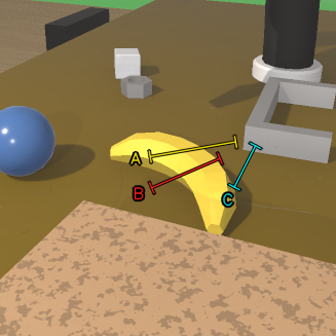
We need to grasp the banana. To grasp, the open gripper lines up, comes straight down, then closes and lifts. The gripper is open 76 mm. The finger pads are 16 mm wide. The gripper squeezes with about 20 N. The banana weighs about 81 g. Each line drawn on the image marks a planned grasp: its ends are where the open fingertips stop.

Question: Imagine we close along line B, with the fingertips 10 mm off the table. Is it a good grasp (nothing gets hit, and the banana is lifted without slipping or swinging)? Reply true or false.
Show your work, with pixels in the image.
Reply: Open fingertips: (151, 187) and (219, 158)
Way in: clear.
The fingers overlap it by 19 mm from their tips.
Width at the pads: 35 mm
Once gripped, the pads press on it about 5° from head-on.
Weight: about 81 g
Center of mass: (182, 168), 8 mm horizontally from the middle of where it's gripped
The pads can hold that.
Answer: true
